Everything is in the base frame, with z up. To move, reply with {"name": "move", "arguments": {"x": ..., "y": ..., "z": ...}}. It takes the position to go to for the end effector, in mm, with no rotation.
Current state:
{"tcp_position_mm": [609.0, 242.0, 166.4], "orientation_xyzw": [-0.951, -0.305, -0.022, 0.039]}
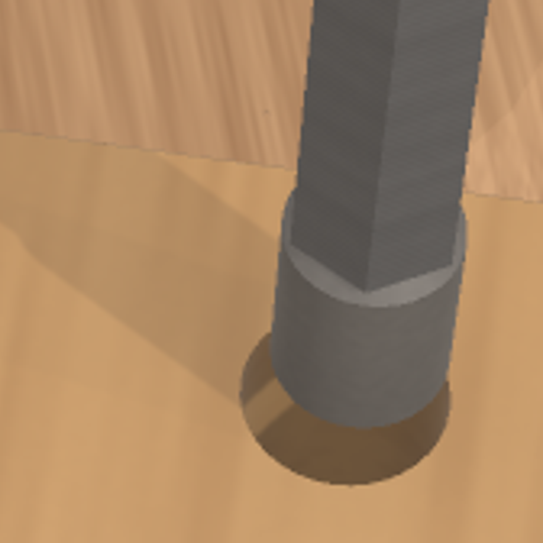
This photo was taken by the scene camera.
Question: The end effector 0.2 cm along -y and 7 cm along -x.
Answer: {"name": "move", "arguments": {"x": 539.0, "y": 240.0, "z": 166.4}}
